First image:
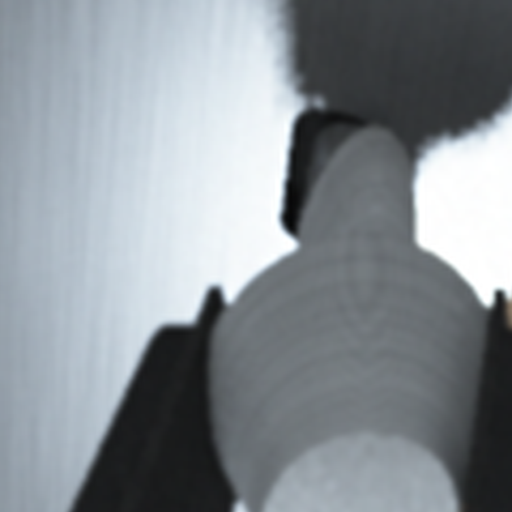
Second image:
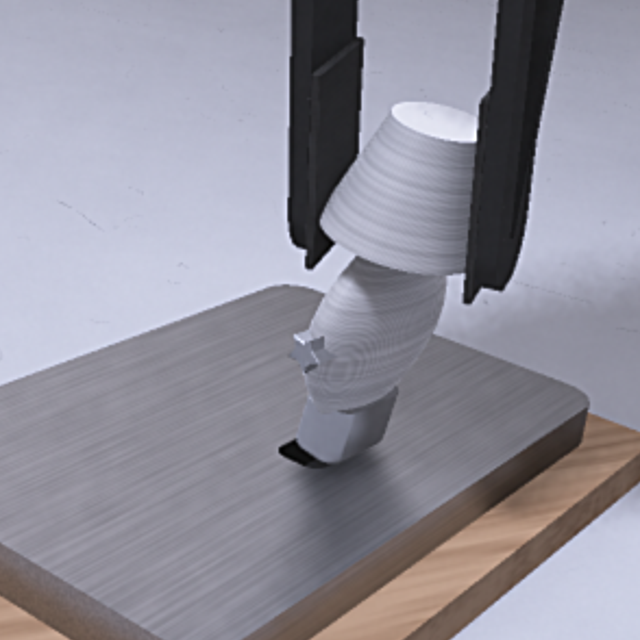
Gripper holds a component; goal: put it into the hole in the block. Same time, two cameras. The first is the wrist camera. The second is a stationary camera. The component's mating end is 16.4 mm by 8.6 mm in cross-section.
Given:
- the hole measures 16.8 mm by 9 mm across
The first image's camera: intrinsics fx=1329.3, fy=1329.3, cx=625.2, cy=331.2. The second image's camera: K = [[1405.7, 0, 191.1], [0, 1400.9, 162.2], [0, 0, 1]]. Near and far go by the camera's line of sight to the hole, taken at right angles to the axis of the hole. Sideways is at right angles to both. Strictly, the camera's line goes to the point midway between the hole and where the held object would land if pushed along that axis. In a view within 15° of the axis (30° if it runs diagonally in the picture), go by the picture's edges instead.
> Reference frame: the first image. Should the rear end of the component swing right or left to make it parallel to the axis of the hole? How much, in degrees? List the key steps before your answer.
Leading end at (345, 192)
50 mm back along its center line: (358, 474)
If it were straight, that would be at (251, 459)
The difference has a component of 104.9 px right
At about 13.08 px/mm, that's 104.9 / 13.08 = 8.0 mm
Its rear end leans asin(8.0 / 50) = 9° that way, so its leading end points left
So: 9 degrees left
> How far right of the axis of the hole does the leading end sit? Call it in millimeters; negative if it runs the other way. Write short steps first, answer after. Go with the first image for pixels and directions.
Leading end at (345, 192), hole at (324, 180)
Gap along the axis ≈ 2.1 mm
Pushed straight in, it lands at (348, 184)
Its miss has a component of 23.7 px right
Scale that way ≈ 9.29 px/mm
Offset = 23.7 / 9.29 = 2.6 mm
So: 2.6
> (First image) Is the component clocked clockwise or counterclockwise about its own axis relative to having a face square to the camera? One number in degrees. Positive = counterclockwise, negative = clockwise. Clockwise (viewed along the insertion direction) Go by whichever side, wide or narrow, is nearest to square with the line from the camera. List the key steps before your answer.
Across its leading end, its midline runs from (308, 185) to (382, 198)
Square to the camera, that would run from (307, 193) to (383, 191)
So it's rolled about 13° clockwise
So: -13
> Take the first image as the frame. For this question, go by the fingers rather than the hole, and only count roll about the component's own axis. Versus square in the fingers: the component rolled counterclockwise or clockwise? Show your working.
Across its leading end, its midline runs from (308, 185) to (382, 198)
Square in the fingers, that would run from (307, 195) to (383, 189)
So it's rolled about 16° clockwise
So: Clockwise
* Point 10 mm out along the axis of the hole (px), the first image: (309, 219)
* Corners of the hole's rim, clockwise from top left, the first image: (293, 101), (376, 119), (353, 255), (274, 239)
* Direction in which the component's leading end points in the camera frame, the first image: [-0.19, -0.53, 0.83]
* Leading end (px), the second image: (339, 439)
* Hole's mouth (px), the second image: (323, 445)
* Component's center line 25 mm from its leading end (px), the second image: (382, 305)
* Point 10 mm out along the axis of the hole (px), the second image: (331, 389)
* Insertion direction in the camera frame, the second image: [-0.11, 0.96, 0.27]
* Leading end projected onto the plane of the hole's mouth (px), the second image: (337, 451)
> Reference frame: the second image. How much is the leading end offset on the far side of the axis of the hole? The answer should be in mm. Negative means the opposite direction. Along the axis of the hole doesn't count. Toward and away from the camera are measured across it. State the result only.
-1.2
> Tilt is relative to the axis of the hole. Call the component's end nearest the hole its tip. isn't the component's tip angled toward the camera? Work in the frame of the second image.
no
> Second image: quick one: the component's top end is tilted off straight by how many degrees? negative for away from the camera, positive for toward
+5°
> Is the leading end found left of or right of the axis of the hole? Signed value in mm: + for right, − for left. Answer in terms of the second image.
2.4
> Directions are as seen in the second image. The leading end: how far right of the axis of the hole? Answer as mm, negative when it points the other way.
2.4
